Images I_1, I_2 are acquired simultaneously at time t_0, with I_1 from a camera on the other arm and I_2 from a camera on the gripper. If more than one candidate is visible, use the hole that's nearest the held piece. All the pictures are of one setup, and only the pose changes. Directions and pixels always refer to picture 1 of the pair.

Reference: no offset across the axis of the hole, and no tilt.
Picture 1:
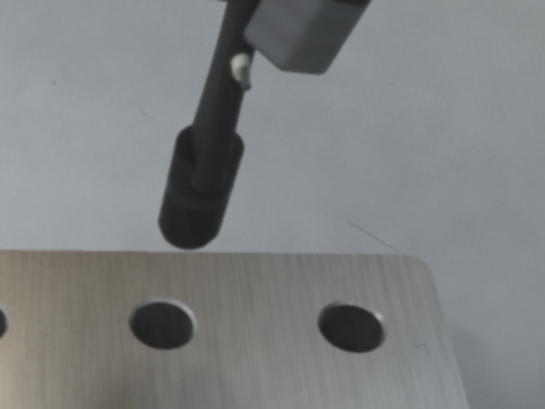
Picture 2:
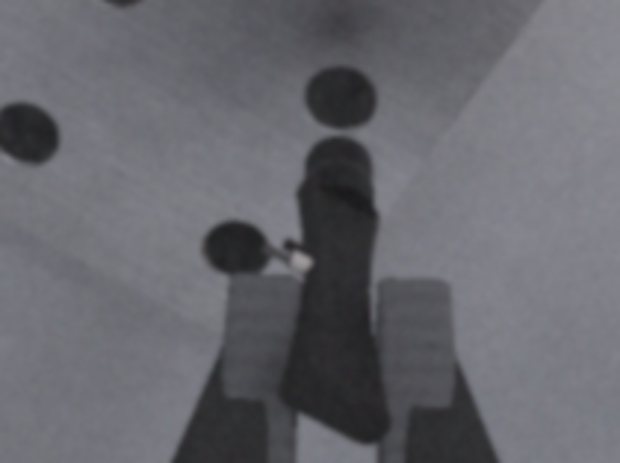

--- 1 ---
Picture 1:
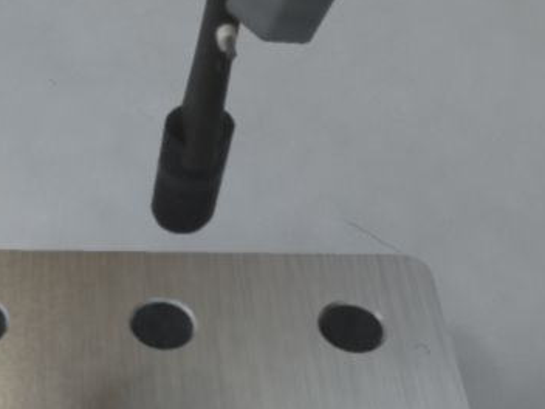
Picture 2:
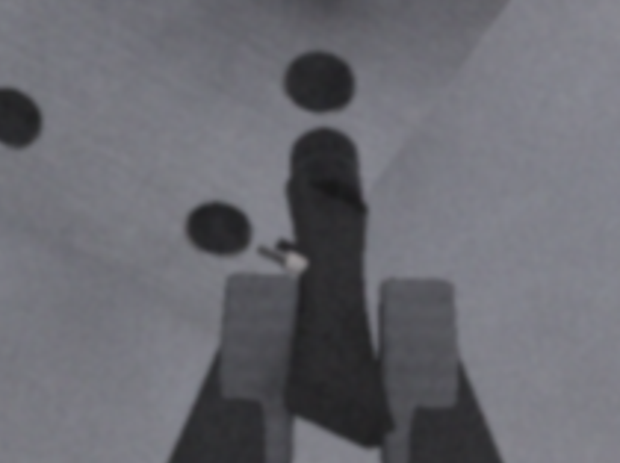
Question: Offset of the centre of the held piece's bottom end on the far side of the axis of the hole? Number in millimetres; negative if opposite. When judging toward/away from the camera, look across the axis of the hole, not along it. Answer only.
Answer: +0.3
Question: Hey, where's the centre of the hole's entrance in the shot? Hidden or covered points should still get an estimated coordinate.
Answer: (162, 323)
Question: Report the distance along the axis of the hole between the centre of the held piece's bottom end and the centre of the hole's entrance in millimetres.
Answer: 23.5 mm

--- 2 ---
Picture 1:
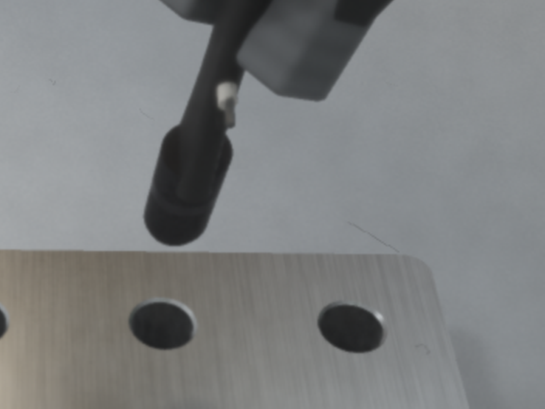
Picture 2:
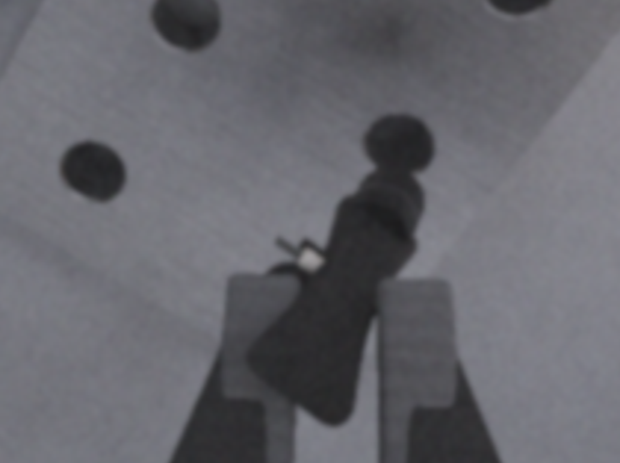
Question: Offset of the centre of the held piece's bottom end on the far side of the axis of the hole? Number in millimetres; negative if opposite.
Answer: -3.4
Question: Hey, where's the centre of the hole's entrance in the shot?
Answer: (162, 323)
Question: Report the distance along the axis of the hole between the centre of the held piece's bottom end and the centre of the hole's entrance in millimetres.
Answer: 25.2 mm

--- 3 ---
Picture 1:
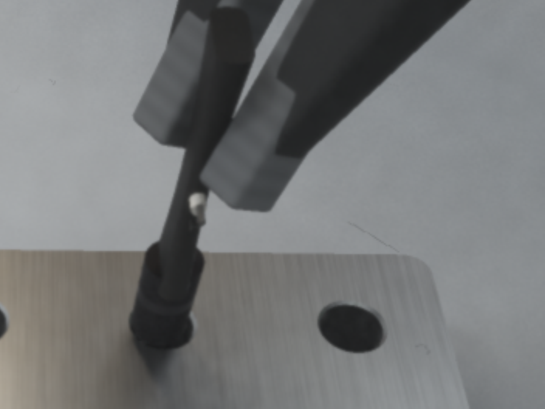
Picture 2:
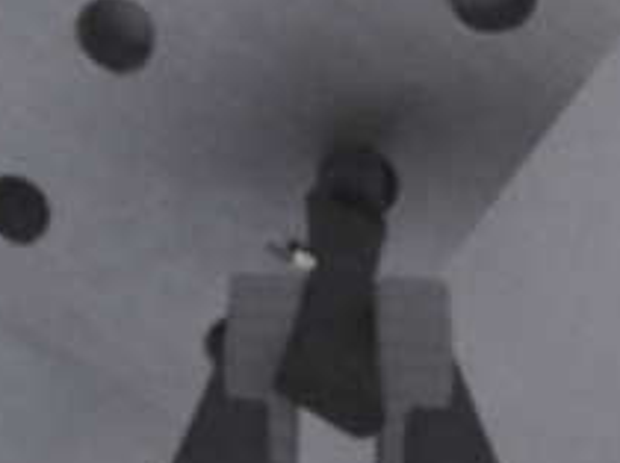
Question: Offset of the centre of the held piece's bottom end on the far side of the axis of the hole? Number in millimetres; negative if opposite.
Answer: -2.2
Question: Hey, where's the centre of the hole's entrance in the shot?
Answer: (162, 323)
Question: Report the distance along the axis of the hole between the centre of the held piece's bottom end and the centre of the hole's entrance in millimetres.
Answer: 0.9 mm

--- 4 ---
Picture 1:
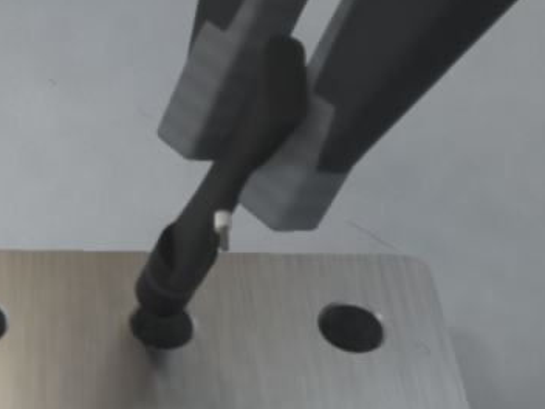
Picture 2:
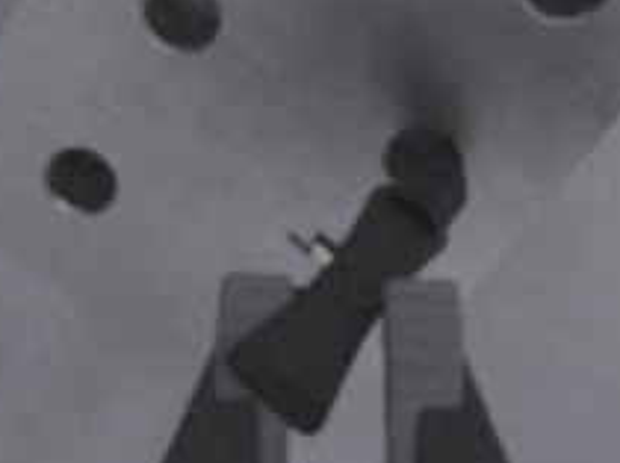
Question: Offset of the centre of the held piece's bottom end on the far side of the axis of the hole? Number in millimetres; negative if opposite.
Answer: +1.6
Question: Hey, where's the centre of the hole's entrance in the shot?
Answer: (162, 323)
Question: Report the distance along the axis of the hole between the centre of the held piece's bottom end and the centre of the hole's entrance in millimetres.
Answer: 4.7 mm
